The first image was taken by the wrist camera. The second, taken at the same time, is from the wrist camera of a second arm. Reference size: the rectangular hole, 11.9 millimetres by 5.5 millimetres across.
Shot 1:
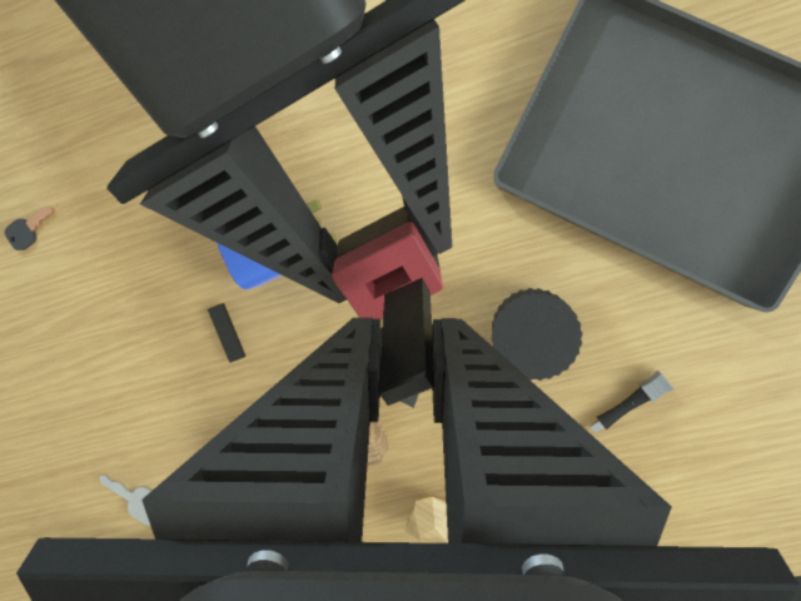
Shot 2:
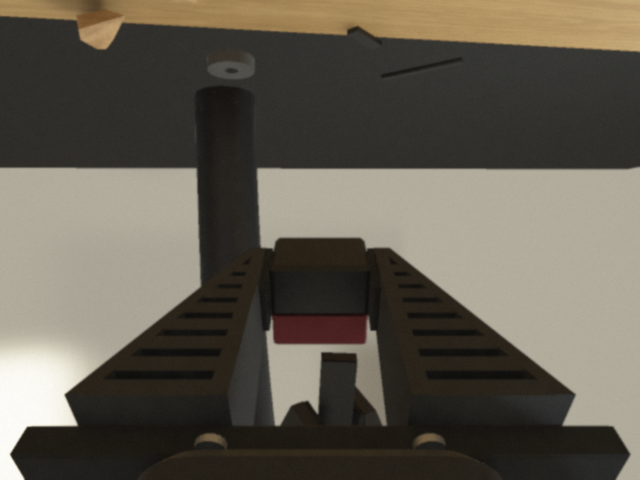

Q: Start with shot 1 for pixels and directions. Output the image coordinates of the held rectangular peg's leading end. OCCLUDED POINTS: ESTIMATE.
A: x=407, y=291
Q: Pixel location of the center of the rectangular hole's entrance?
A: x=388, y=282
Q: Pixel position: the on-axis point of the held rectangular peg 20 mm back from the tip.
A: x=406, y=336
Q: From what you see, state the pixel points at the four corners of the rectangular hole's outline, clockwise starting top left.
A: x=364, y=284, x=402, y=265, x=411, y=281, x=374, y=299
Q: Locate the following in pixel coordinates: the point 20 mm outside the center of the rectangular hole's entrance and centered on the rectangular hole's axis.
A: x=388, y=321
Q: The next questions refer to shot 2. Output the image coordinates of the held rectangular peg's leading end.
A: x=339, y=356
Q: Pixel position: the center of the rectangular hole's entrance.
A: x=319, y=324
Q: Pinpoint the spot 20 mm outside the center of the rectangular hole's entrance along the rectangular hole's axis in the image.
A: x=319, y=378
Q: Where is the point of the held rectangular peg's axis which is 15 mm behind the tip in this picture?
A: x=336, y=394
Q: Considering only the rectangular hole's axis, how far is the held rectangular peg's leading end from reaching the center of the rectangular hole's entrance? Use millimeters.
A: 11.0 mm
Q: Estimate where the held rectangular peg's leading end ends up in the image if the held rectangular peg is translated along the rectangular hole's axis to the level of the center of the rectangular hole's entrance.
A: x=340, y=325
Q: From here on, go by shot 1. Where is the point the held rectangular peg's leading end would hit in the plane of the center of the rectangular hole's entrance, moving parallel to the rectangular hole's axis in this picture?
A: x=405, y=272
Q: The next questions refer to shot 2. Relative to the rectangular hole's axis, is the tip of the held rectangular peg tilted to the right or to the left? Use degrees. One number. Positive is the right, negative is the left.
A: 3
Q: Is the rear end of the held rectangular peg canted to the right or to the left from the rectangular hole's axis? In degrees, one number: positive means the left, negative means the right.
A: 3
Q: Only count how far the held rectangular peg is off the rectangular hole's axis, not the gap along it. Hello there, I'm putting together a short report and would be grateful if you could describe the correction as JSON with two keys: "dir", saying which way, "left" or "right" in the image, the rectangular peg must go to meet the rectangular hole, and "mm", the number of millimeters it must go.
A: {"dir": "left", "mm": 5.8}
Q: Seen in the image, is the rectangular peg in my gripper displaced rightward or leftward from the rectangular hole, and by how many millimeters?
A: Rightward, 5.8 mm
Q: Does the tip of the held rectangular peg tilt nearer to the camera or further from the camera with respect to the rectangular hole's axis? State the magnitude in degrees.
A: 0°
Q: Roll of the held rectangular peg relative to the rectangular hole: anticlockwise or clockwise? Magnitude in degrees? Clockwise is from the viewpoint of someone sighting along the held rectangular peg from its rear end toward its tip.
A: 0°
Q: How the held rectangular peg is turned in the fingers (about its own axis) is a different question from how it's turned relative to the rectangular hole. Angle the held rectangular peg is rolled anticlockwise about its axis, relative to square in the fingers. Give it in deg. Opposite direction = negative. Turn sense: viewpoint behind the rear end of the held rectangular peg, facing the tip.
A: 29
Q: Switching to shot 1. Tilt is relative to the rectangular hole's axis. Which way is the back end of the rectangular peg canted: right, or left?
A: It's canted left.
